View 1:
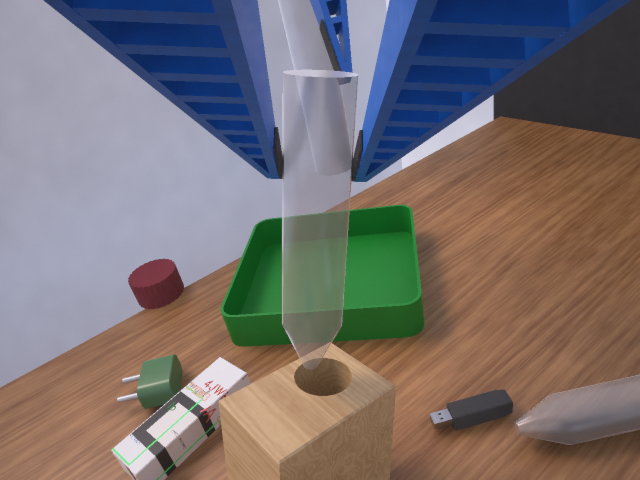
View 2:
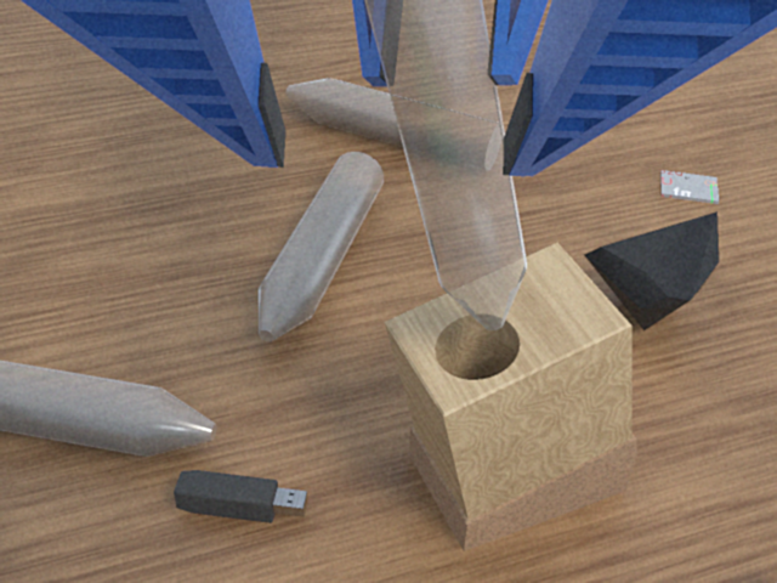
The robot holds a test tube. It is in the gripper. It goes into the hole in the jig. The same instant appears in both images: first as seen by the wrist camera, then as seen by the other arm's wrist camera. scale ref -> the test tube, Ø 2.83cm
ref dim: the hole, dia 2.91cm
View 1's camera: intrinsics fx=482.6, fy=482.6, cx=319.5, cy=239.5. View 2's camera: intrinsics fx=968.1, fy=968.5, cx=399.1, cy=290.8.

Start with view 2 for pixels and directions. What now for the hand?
Swing the test tube's back end 2° right, pivoting on its tip. Move the test tube 6.8 mm left and 0.8 mm to the near side. Then push it straight in.
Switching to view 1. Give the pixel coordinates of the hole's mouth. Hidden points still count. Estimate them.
[323, 375]
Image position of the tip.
[310, 364]
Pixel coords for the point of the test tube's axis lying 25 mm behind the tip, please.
[312, 321]
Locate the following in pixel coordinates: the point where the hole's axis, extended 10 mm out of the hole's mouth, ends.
[322, 359]
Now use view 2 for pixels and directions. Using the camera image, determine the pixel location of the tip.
[493, 322]
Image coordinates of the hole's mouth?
[477, 346]
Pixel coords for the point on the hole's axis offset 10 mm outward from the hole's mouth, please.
[473, 326]
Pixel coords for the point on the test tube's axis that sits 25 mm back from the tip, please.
[482, 269]
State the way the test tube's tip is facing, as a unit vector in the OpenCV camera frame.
[0.21, 0.69, 0.69]
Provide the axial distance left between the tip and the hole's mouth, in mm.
9.5
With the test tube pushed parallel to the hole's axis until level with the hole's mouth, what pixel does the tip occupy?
[496, 340]
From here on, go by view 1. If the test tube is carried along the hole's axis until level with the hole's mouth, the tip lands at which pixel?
[310, 380]
